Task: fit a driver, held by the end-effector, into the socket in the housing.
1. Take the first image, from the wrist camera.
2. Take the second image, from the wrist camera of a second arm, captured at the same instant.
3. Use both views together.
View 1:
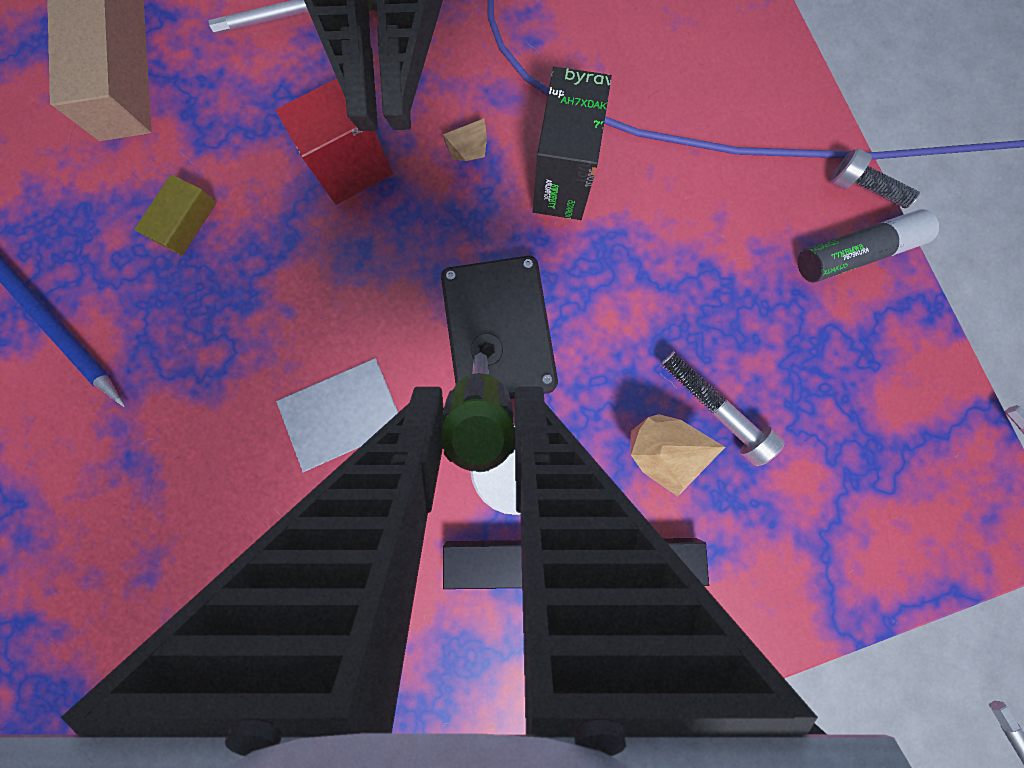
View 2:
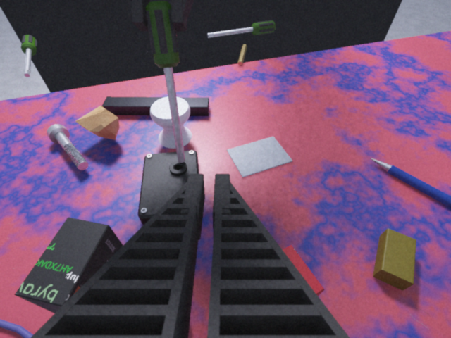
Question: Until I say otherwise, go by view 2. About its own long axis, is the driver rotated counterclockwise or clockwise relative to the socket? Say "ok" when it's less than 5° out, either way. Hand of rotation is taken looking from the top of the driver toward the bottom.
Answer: Clockwise
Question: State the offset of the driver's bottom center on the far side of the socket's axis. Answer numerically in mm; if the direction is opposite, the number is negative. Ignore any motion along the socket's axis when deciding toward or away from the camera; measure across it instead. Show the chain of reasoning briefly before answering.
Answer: View 2: bottom at [181, 161], socket at [178, 166]
View 1: bottom at [480, 359], socket at [486, 348]
Let g be the gap along the axis, d the offset away from view 2's camera, and s the offset to the right in view 2
s ≈ 4.2 mm
In view 2 it looks 4.0 mm out along the axis: 0.67 g + 0.74 d - 0.01 s = 4.0
In view 1 it looks -4.2 mm out along the axis: 0.22 g - 0.97 d - 0.04 s = -4.2
Solving: g = 1.2 mm, d = 4.4 mm
So: +4.4
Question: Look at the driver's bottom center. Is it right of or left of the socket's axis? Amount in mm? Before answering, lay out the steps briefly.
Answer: Bottom at [181, 161], socket at [178, 166]
Gap along the axis ≈ 1.2 mm
Pushed straight in, it lands at [181, 162]
Its miss has a component of 4.7 px right
Scale that way ≈ 1.11 px/mm
Offset = 4.7 / 1.11 = 4.2 mm
So: Right, 4.2 mm
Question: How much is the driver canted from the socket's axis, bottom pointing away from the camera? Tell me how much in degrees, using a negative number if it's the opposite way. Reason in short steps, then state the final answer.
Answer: If it were straight, the driver would be seen about 43° from end-on
It's seen about 64° from end-on
Its top leans 64 - 43 = 21° away from the camera, so its bottom points toward the camera
So: -21
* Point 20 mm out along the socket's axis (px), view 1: [484, 339]
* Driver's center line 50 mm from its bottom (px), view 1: [480, 379]
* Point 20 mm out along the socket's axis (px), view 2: [174, 151]
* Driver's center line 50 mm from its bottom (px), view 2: [173, 107]
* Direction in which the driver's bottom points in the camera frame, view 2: [0.05, 0.88, 0.48]
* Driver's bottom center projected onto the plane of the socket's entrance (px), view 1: [480, 359]
